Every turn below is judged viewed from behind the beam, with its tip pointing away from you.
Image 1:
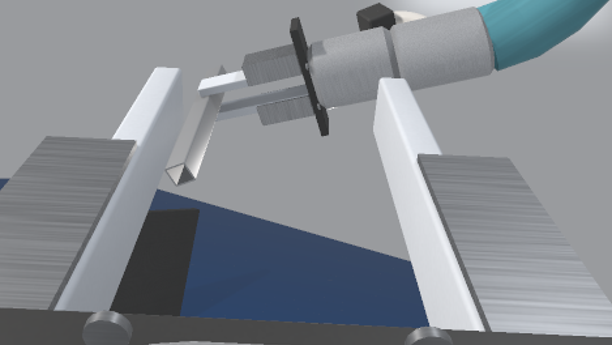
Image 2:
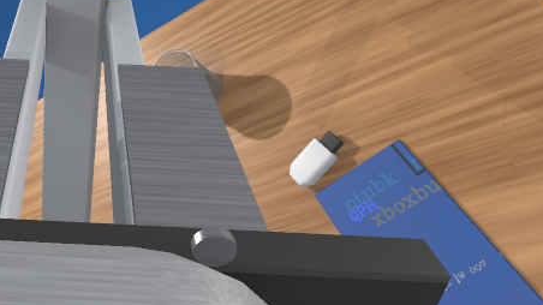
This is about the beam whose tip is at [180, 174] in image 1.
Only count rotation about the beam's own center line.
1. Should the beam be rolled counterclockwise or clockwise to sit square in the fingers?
counterclockwise

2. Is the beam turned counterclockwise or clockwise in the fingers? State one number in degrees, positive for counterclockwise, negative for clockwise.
-9
